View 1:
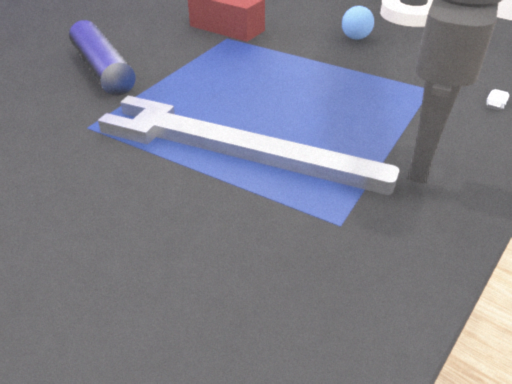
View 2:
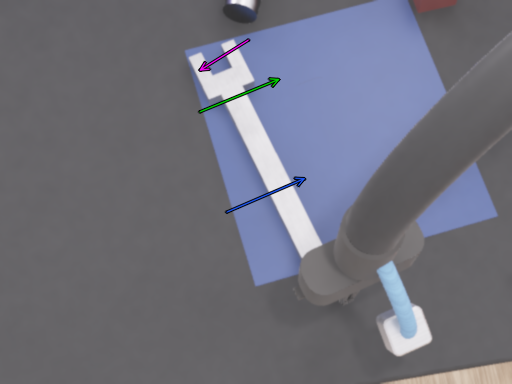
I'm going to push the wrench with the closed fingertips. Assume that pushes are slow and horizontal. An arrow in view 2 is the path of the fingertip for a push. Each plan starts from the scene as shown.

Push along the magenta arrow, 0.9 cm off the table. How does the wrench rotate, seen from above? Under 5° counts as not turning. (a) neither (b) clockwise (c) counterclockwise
c

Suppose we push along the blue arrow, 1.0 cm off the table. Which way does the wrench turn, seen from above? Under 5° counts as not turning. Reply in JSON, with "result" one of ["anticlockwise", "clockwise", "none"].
{"result": "anticlockwise"}
